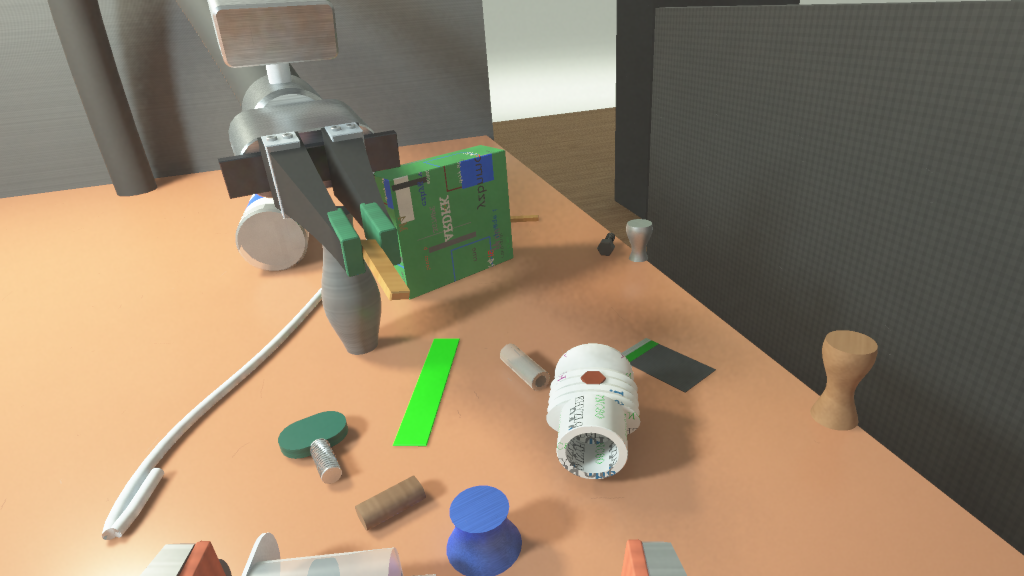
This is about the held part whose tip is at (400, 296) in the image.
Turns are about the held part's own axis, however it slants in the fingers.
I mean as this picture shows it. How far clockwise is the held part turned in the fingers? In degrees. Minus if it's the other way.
15
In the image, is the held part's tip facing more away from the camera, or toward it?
toward
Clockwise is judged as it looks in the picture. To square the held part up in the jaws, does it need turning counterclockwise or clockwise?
counterclockwise
